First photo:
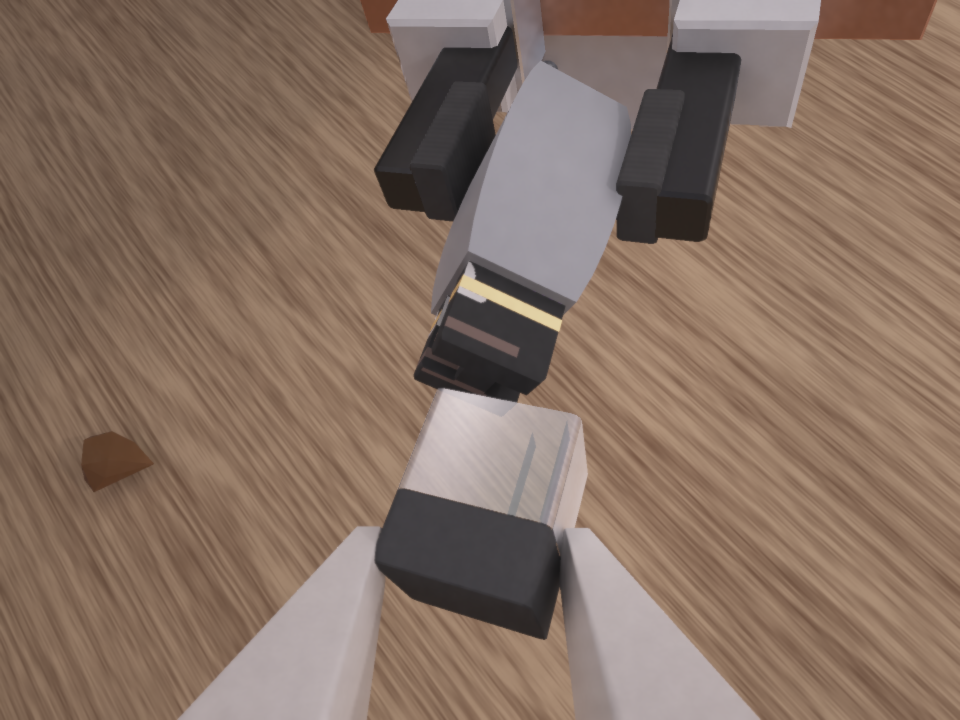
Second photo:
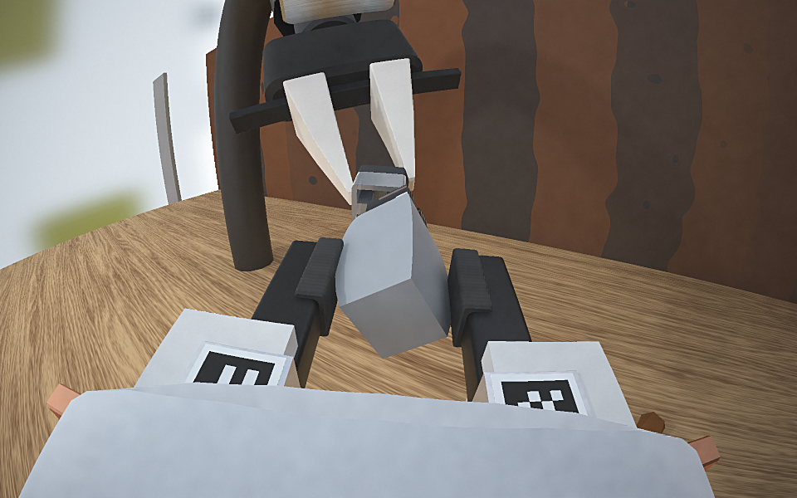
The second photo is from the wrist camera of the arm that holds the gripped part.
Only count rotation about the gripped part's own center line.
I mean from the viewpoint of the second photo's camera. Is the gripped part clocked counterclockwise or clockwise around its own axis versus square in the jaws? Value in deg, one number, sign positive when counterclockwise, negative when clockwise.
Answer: +31
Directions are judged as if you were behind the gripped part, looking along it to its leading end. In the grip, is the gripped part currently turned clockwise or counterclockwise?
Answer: counterclockwise
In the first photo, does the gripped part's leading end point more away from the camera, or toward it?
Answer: toward
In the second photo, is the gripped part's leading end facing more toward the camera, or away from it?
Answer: away
